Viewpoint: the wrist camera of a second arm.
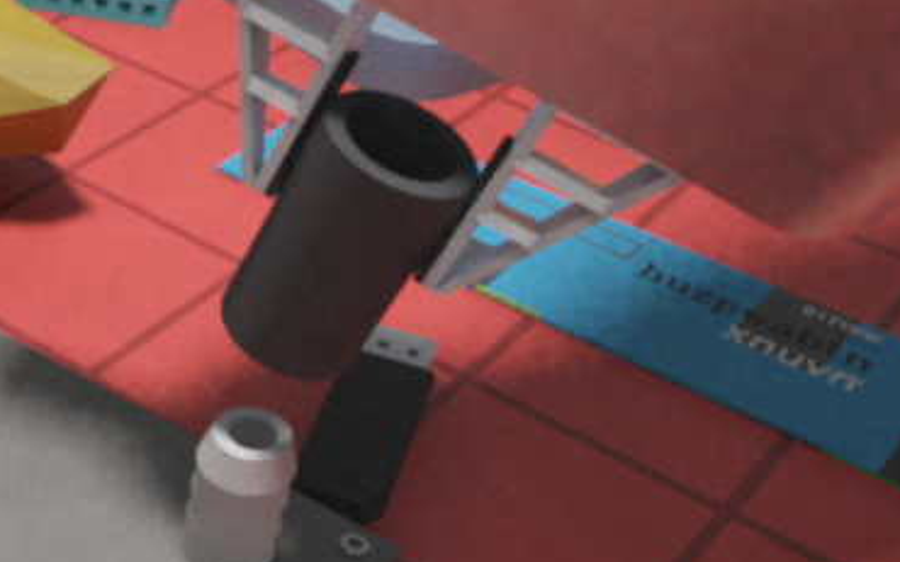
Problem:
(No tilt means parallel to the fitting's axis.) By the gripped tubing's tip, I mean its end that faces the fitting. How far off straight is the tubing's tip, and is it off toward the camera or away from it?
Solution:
2°, away from the camera

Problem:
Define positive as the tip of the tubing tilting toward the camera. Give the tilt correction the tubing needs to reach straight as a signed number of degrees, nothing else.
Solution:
2

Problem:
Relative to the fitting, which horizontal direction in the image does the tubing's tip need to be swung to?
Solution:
Right

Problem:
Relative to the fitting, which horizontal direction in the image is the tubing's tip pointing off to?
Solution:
Left

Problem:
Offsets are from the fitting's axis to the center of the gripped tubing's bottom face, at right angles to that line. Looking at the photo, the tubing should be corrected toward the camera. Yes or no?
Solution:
Yes
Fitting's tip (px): (252, 433)
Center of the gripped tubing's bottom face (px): (286, 328)
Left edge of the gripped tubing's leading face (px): (219, 301)
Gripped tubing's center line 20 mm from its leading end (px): (357, 214)
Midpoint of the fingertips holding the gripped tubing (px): (344, 235)
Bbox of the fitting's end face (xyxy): [213, 407, 292, 460]

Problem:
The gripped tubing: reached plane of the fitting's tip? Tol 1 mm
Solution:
No
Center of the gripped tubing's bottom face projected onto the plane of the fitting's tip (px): (268, 403)
